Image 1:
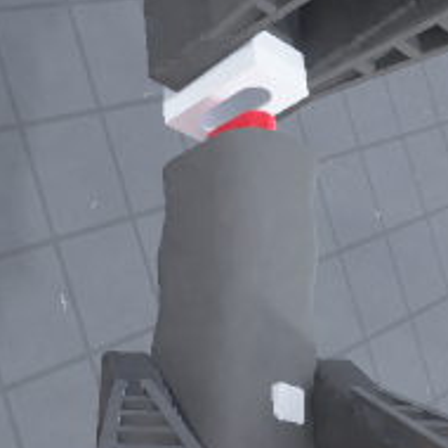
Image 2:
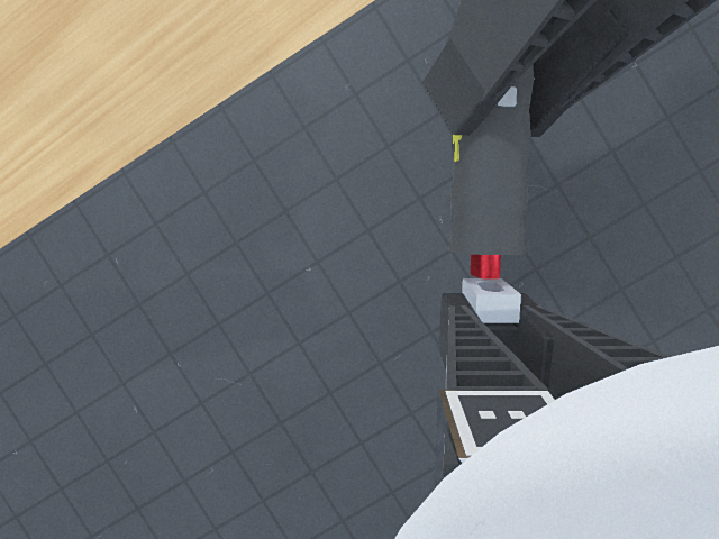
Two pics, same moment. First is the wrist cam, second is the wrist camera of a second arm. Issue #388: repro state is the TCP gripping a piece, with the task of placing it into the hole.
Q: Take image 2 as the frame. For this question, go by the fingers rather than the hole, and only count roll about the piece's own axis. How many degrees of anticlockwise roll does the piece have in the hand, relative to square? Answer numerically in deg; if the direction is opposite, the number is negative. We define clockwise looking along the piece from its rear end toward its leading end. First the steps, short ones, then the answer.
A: Across its leading end, its midline runs from (474, 276) to (494, 276)
Square in the fingers, that would run from (477, 277) to (491, 276)
So it's rolled about 29° clockwise
=> -29
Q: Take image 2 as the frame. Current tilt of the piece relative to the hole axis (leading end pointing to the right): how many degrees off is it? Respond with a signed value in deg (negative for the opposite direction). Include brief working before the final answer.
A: Leading end at (484, 276)
30 mm back along its center line: (488, 176)
If it were straight, that would be at (490, 175)
The difference has a component of 1.8 px to the left
At about 3.53 px/mm, that's 1.8 / 3.53 = 0.5 mm
Its rear end leans asin(0.5 / 30) = 1° that way, so its leading end points to the right
=> +1
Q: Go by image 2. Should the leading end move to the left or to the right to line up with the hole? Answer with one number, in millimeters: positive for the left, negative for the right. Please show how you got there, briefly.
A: Leading end at (484, 276), hole at (489, 285)
Gap along the axis ≈ 2.8 mm
Pushed straight in, it lands at (484, 285)
Its miss has a component of 5.9 px to the left
Scale that way ≈ 3.4 px/mm
Offset = 5.9 / 3.4 = 1.7 mm
=> -1.7
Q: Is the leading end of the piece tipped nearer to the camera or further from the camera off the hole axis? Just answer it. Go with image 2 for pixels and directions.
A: nearer
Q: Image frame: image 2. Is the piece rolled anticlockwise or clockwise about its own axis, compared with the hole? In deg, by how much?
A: 5° anticlockwise
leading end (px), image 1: (239, 128)
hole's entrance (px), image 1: (234, 109)
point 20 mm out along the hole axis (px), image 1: (242, 212)
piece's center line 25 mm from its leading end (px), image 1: (234, 265)
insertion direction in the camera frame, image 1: [0.06, -0.89, 0.45]
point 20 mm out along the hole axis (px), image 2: (493, 219)
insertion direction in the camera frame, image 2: [0.00, 0.98, 0.21]
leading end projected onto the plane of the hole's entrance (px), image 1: (238, 114)
